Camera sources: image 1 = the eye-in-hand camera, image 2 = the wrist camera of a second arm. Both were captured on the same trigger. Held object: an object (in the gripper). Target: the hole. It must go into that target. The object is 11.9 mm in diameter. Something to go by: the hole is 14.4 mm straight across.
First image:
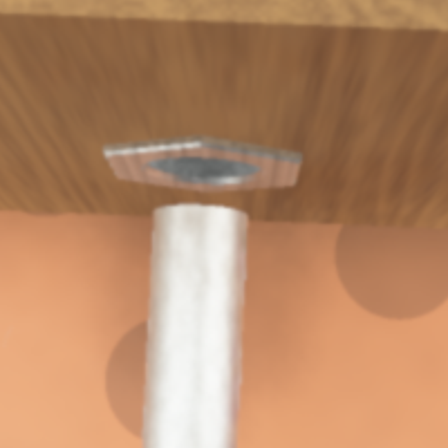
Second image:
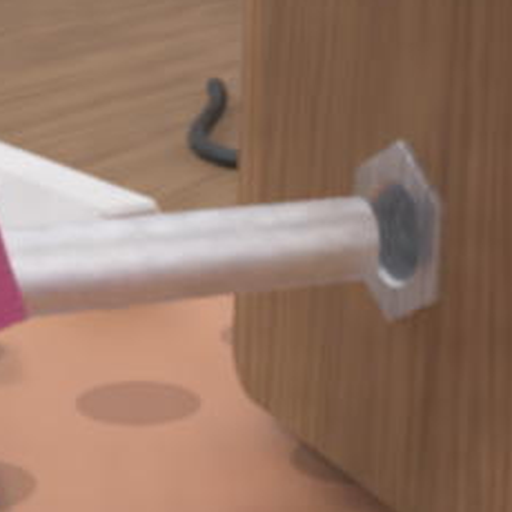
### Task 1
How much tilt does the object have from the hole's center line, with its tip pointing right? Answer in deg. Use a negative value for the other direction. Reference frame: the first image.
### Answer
0

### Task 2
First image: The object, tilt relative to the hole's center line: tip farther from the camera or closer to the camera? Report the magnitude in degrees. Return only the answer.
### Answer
0°

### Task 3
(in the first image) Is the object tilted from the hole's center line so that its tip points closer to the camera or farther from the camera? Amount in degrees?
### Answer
0°

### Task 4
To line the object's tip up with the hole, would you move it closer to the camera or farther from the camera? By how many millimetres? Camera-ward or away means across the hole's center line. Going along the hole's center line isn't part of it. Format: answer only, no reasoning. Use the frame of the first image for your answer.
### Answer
closer, 0.3 mm

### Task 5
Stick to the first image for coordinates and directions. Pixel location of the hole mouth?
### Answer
[203, 171]

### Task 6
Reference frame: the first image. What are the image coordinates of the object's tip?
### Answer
[200, 214]

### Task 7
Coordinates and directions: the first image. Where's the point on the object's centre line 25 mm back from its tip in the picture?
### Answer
[191, 412]

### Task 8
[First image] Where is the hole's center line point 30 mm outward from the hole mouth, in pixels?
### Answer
[192, 408]

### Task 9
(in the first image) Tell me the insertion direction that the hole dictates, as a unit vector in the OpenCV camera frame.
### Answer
[0.04, -1.00, 0.09]

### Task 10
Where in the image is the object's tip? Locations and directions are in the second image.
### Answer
[358, 238]

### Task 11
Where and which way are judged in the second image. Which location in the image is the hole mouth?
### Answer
[392, 232]

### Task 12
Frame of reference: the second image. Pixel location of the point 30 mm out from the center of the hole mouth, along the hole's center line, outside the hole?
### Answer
[200, 253]

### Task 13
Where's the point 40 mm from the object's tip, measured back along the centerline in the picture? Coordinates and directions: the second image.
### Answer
[91, 265]

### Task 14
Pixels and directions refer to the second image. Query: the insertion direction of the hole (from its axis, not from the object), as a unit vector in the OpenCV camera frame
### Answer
[0.83, -0.06, 0.55]

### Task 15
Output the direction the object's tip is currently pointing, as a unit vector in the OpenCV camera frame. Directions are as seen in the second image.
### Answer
[0.83, -0.06, 0.55]

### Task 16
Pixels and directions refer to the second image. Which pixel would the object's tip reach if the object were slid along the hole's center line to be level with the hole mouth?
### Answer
[391, 234]

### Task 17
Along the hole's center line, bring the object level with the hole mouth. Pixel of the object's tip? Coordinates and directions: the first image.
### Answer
[202, 171]
